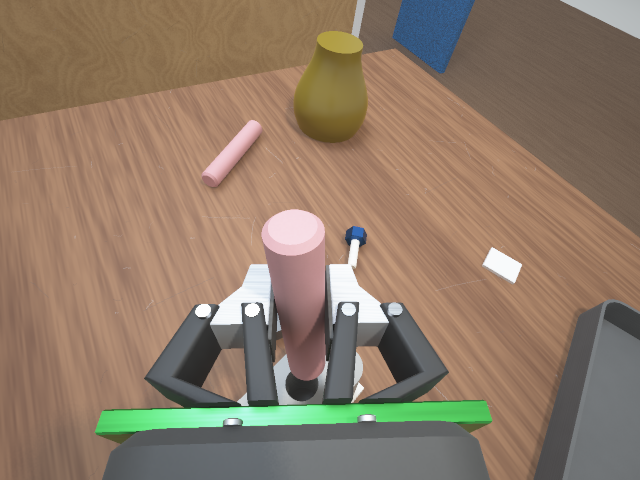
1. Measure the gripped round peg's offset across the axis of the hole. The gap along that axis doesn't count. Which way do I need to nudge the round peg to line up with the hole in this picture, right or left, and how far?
Left, 3 mm

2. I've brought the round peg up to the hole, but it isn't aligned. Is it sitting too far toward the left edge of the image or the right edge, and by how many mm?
The right edge, 3 mm

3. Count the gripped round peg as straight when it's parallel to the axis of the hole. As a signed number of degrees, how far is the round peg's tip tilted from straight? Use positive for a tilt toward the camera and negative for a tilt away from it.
+3°

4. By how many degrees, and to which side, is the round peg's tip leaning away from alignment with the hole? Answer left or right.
3 degrees, right

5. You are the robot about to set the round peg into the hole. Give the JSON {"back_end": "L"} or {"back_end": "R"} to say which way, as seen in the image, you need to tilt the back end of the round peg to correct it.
{"back_end": "R"}

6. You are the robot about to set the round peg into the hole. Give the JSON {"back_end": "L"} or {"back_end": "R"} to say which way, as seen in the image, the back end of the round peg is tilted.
{"back_end": "L"}

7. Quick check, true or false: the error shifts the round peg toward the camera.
False

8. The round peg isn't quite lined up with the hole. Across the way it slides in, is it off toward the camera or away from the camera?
away

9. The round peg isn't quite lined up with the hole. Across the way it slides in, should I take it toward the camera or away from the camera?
toward
